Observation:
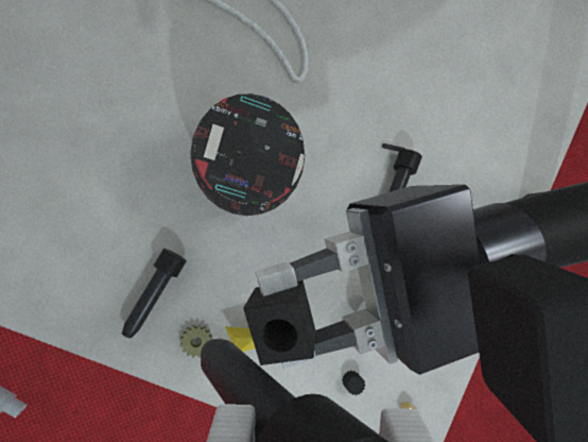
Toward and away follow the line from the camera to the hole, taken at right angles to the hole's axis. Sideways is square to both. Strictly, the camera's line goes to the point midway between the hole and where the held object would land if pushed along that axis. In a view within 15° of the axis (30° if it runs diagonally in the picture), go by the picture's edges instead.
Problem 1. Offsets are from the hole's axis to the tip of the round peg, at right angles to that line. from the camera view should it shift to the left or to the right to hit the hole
to the right
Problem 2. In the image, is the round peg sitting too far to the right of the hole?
No
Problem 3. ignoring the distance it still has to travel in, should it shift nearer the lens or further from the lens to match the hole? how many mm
nearer the lens, 18.3 mm
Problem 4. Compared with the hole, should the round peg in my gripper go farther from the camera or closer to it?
It should go closer to the camera.
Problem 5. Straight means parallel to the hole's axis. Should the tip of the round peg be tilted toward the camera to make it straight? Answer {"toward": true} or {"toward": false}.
{"toward": true}
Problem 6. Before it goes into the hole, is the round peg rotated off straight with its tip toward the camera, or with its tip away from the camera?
It's rotated with its tip away from the camera.
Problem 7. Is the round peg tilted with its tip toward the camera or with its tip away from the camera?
It's tilted 29° with its tip away from the camera.
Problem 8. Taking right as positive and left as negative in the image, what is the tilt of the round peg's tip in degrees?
-28°
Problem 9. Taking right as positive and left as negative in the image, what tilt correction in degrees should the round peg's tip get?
28°
